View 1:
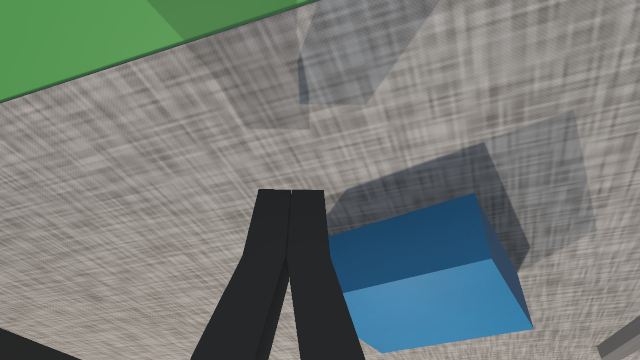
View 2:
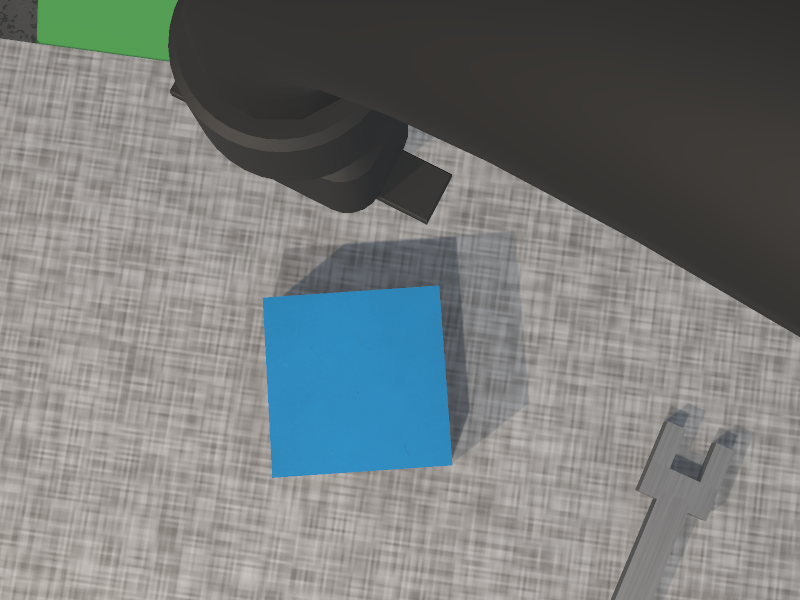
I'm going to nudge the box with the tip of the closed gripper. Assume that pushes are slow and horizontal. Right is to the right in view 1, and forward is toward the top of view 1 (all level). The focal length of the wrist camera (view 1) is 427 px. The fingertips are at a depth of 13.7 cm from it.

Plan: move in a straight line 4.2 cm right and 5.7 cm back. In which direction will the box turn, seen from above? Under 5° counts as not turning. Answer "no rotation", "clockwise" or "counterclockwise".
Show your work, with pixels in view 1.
The push goes from (292, 204) to (398, 283).
In view 1, it goes mostly right.
The center of mass is at (420, 286). Projected to the push's height, it's at (422, 300).
The push's line passes through the center of mass.
Pushing right, through the center of mass, slides it with almost no turn.
Answer: no rotation

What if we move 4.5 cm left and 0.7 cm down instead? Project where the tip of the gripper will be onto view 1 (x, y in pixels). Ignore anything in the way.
(158, 183)
